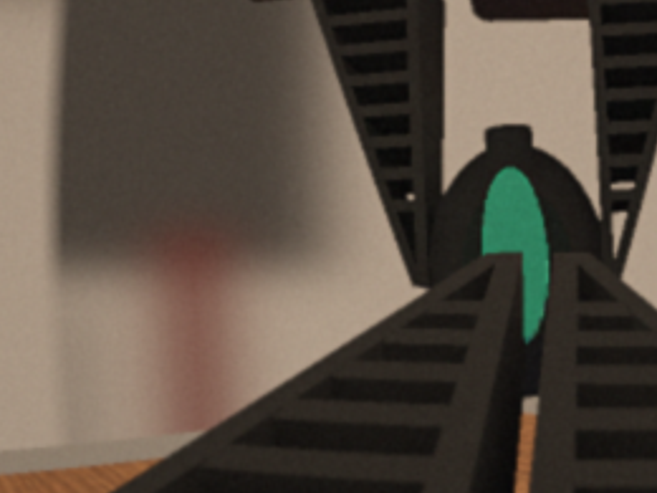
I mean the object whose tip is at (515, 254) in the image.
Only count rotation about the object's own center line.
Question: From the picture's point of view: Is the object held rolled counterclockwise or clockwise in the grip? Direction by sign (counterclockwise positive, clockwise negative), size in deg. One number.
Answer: 2
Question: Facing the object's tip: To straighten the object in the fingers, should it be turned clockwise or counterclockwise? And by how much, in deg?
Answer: 2° clockwise
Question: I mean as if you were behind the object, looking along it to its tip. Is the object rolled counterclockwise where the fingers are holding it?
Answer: no
